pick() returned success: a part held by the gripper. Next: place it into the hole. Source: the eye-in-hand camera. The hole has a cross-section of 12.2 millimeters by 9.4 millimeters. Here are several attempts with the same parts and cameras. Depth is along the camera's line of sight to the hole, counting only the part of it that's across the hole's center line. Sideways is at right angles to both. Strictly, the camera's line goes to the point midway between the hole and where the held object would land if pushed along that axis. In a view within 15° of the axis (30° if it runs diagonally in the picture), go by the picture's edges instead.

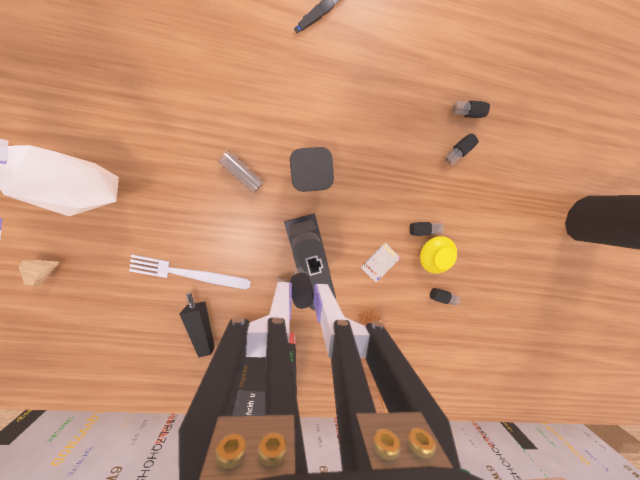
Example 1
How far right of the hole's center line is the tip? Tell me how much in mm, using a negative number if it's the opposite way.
-11
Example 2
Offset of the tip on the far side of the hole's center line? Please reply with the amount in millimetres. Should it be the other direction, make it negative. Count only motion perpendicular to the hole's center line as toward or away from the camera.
1
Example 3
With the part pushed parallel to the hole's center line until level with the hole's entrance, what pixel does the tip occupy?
(299, 269)

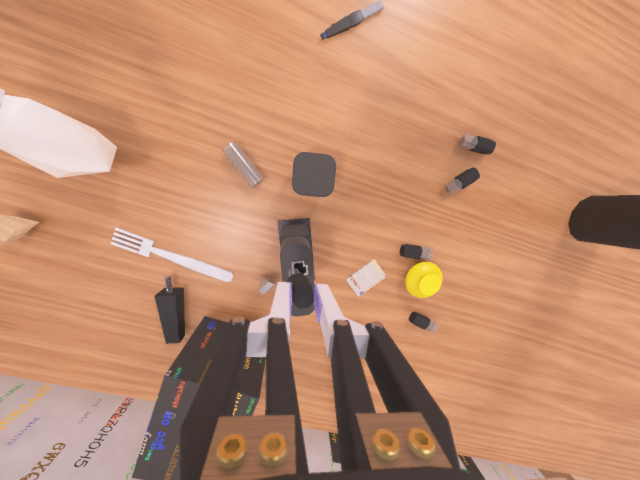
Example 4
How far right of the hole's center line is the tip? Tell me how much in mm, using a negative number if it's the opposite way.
-4
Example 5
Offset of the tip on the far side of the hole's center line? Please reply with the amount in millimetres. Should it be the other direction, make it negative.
0
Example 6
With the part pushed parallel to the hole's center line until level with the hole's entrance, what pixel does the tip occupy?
(293, 271)

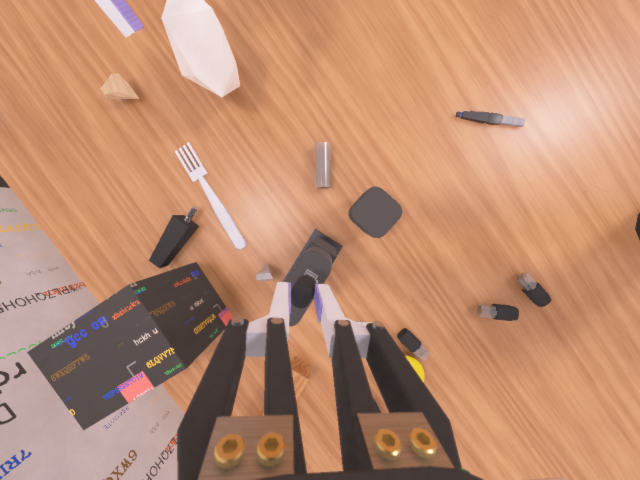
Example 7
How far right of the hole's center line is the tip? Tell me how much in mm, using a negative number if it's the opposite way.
0
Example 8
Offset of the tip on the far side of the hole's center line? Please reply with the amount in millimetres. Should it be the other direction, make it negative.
0
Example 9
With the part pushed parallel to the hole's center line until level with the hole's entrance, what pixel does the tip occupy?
(307, 280)

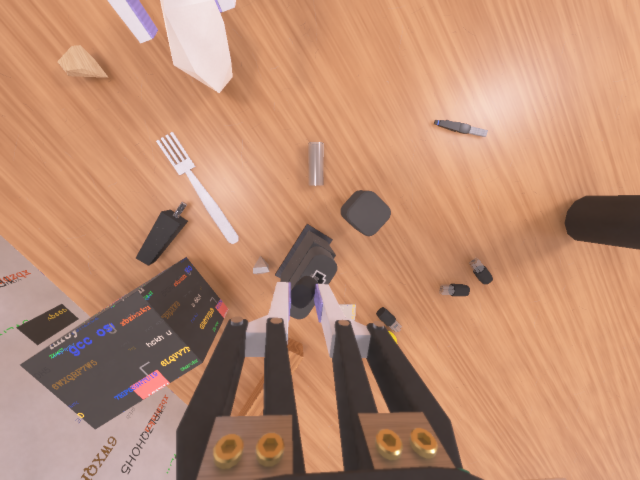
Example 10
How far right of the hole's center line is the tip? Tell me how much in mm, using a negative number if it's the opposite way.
-5
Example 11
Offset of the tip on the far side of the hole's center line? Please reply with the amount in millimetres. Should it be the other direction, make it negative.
-8
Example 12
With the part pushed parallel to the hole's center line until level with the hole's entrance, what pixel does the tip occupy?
(308, 272)

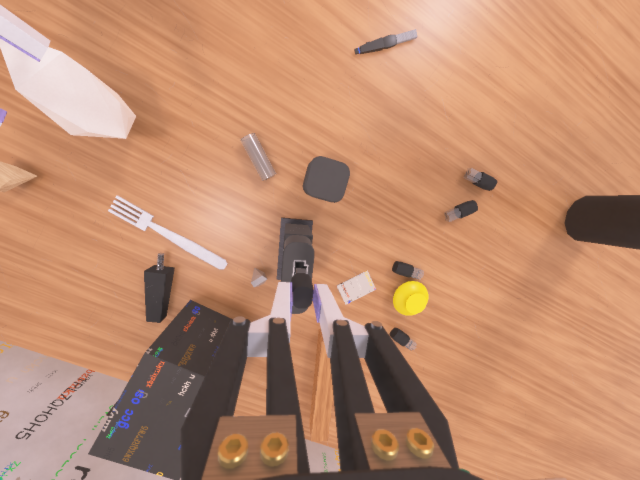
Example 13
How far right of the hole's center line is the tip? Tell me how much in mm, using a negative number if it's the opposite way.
0
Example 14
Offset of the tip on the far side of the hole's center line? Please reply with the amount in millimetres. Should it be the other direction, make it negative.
0
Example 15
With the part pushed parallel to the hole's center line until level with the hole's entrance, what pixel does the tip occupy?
(299, 268)

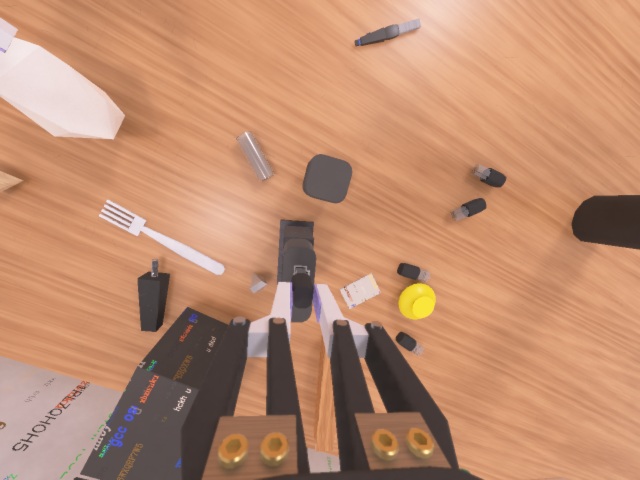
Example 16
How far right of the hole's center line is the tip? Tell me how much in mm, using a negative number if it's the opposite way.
0
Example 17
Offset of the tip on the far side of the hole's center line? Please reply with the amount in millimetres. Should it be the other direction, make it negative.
0
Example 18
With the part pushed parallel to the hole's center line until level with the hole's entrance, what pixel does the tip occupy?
(299, 274)

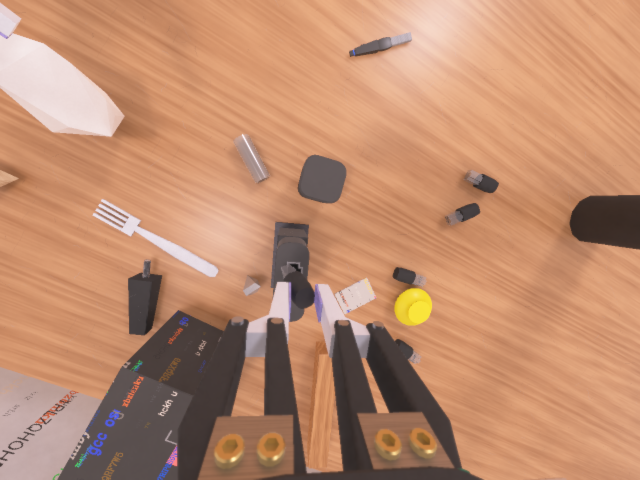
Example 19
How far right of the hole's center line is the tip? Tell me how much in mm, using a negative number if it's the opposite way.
-4
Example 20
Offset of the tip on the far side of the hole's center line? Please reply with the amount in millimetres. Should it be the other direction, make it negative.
0
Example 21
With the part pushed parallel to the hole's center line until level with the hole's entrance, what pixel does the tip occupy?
(286, 271)

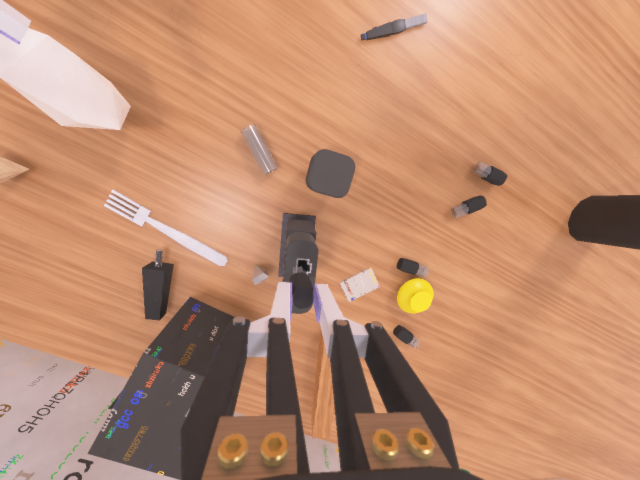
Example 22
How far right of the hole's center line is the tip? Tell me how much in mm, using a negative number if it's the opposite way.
-4
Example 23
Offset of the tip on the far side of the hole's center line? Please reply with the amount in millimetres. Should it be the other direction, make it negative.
2
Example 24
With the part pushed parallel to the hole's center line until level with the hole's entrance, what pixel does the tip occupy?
(297, 270)
